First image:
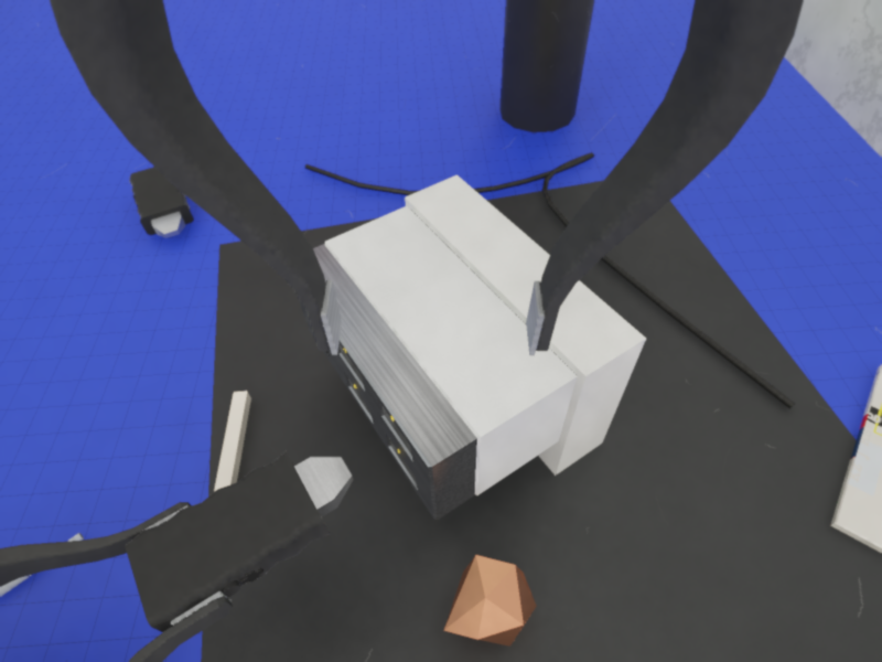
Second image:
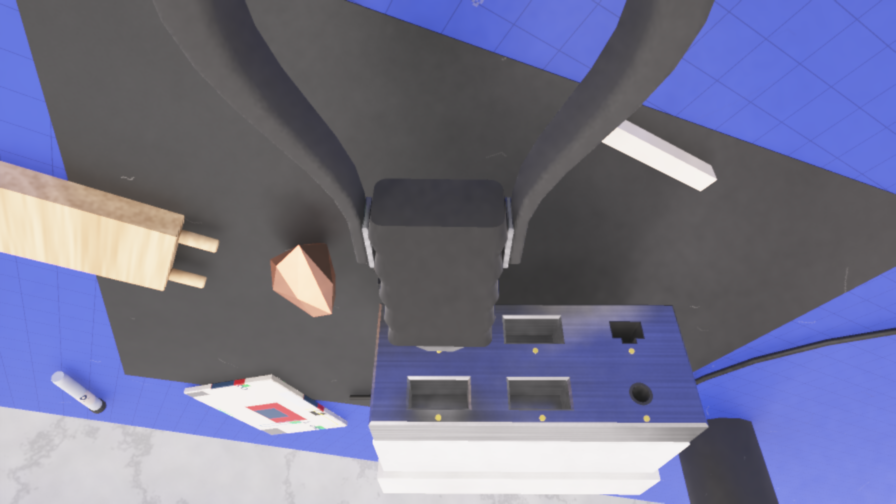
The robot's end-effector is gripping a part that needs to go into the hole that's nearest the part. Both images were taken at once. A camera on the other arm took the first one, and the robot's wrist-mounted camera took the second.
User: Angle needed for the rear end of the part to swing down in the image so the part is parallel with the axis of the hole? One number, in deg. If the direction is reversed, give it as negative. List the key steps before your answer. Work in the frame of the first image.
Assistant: Tip at (347, 468)
50 mm back along its center line: (215, 546)
If it were straight, that would be at (215, 546)
The difference has a component of 0.0 px down in the image
At about 2.99 px/mm, that's 0.0 / 2.99 = 0.0 mm
Its rear end leans asin(0.0 / 50) = 0° that way
Answer: 0
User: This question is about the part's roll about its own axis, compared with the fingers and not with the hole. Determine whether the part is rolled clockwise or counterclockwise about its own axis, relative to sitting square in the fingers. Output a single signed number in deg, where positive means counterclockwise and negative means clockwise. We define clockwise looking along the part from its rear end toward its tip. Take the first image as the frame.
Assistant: -1
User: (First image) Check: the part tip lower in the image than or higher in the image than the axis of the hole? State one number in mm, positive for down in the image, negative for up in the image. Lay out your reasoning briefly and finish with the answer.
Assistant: Tip at (347, 468), hole at (395, 430)
Gap along the axis ≈ 21.0 mm
Pushed straight in, it lands at (396, 439)
Its miss has a component of 8.3 px down in the image
Scale that way ≈ 2.69 px/mm
Offset = 8.3 / 2.69 = 3.1 mm
Answer: 3.1
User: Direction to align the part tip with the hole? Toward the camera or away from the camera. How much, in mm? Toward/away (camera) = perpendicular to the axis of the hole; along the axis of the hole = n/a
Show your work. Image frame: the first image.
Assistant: The first image: tip at (347, 468), hole at (395, 430)
The second image: tip at (440, 346), hole at (438, 392)
Let g be the gap along the axis, d the offset away from the first image's camera, and s the offset downward in the first image
s ≈ 3.1 mm
In the first image it looks 22.0 mm out along the axis: 0.98 g + 0.17 d = 22.0
In the second image it looks 15.1 mm out along the axis: 0.35 g + 0.81 d + 0.46 s = 15.1
Solving: g = 21.1 mm, d = 7.8 mm
Answer: 7.8 mm toward
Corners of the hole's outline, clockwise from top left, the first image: (379, 401), (409, 445), (411, 459), (382, 416)
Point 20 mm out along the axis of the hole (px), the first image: (346, 458)
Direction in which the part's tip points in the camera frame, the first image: [0.83, -0.45, 0.33]
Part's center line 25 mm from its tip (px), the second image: (440, 309)
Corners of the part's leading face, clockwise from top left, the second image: (428, 341), (453, 341), (453, 351), (427, 350)
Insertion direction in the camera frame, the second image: [0.00, 0.60, 0.80]
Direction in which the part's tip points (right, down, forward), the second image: [0.00, 0.60, 0.80]
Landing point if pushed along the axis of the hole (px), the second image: (441, 371)
